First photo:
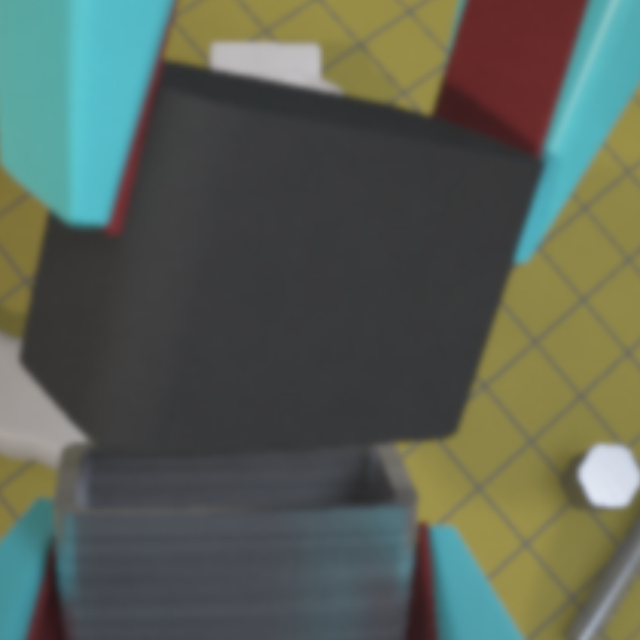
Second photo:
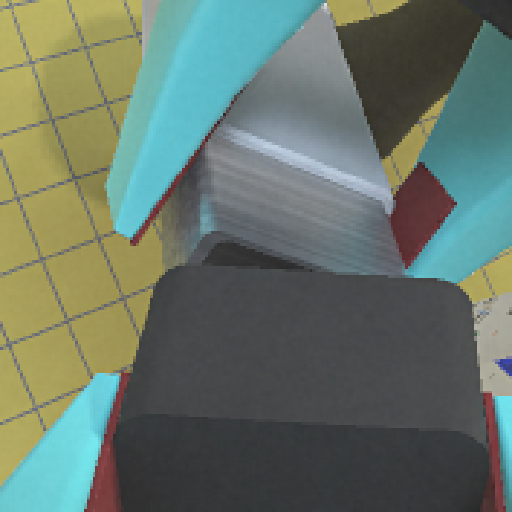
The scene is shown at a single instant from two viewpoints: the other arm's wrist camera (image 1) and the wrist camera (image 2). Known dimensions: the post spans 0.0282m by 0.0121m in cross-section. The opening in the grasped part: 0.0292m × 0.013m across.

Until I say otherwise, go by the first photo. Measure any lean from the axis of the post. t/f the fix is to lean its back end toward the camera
true
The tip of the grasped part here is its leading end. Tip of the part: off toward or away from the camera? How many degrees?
Toward, 2°
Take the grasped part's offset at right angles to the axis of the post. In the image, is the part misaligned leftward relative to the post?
No
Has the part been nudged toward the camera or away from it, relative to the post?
Toward it
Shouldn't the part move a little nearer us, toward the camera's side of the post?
No
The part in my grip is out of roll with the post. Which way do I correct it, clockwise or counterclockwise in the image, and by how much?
Clockwise, by 28°.
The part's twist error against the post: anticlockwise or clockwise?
The twist error is anticlockwise.
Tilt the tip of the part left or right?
Right
